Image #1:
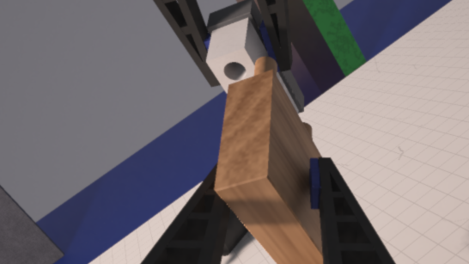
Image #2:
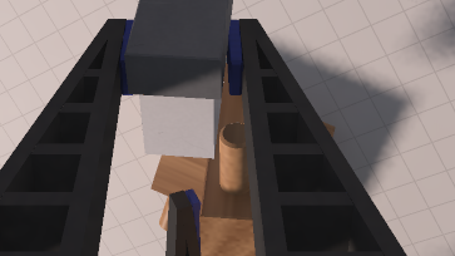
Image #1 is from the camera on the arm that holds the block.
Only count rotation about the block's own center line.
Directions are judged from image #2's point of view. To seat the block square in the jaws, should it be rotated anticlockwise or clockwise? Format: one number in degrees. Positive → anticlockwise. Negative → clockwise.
+24
